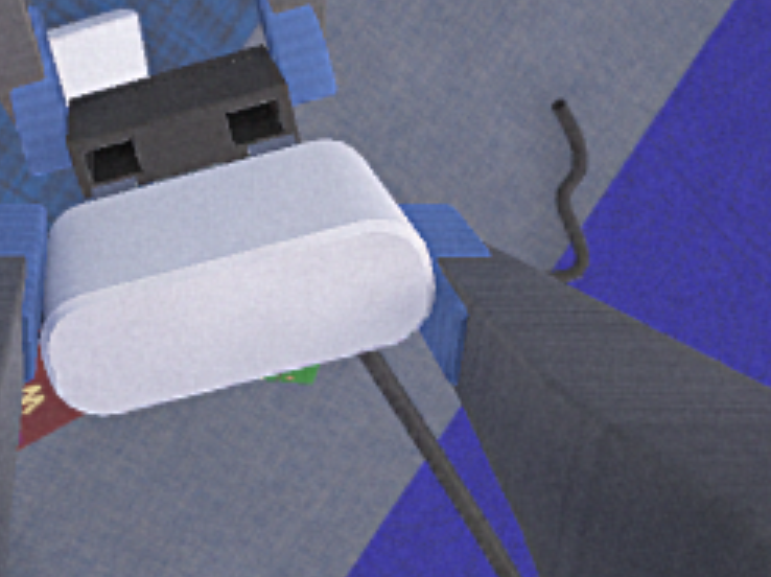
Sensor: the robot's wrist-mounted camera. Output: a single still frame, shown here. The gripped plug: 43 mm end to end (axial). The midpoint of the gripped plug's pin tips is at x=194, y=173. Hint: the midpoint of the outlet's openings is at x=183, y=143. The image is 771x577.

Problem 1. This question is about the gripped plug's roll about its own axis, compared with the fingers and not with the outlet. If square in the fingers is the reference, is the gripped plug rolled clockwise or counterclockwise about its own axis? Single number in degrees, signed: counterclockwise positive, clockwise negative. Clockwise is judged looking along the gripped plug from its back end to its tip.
+16
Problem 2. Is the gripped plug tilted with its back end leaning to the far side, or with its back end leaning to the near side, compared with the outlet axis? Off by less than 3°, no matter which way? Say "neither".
neither
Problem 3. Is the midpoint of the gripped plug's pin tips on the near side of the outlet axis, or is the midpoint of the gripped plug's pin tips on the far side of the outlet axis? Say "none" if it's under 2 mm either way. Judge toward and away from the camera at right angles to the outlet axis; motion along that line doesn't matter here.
none
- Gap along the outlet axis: 13 mm
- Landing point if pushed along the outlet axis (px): x=186, y=142
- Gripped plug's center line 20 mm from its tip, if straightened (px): x=208, y=233
